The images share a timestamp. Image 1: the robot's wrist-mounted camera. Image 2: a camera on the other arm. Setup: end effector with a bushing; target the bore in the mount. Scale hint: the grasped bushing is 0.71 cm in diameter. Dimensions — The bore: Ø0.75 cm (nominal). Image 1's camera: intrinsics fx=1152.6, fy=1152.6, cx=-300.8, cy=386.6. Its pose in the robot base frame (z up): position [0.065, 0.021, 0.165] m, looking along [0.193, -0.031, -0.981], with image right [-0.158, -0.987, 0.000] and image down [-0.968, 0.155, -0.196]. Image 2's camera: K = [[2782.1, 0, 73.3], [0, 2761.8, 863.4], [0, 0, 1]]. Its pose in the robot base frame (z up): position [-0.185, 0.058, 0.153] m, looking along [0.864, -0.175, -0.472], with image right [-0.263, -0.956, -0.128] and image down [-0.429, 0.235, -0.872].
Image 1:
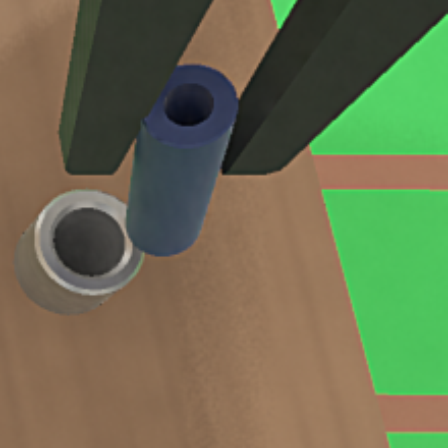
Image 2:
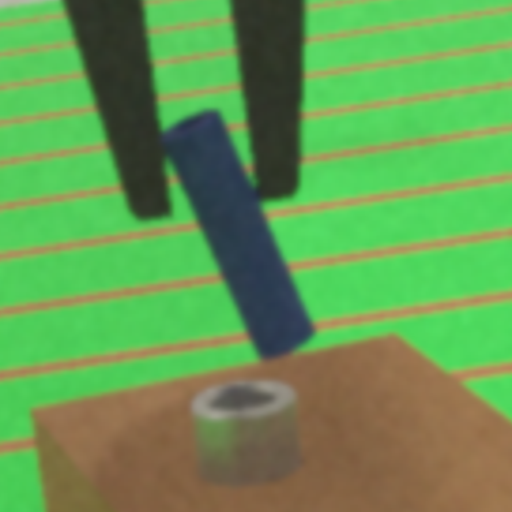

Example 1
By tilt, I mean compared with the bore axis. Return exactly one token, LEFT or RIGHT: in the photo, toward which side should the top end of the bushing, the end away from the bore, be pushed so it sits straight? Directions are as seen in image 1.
RIGHT
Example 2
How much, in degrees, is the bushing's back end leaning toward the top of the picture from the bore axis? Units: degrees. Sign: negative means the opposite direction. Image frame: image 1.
1
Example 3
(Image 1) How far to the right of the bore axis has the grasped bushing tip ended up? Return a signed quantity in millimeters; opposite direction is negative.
5.4
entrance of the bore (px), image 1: [91, 240]
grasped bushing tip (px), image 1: [163, 222]
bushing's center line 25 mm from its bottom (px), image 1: [186, 113]
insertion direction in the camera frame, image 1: [0.00, 0.20, 0.98]
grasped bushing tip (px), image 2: [286, 343]
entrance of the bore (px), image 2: [242, 397]
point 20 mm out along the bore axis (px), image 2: [224, 219]
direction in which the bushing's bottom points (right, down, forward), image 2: [0.42, 0.79, 0.44]
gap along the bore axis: 5.2 mm
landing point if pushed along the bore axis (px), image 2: [291, 389]
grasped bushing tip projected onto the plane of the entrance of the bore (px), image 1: [143, 239]
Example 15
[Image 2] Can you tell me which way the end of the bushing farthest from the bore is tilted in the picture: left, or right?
Left
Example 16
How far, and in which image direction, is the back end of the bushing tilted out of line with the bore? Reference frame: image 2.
17° to the left
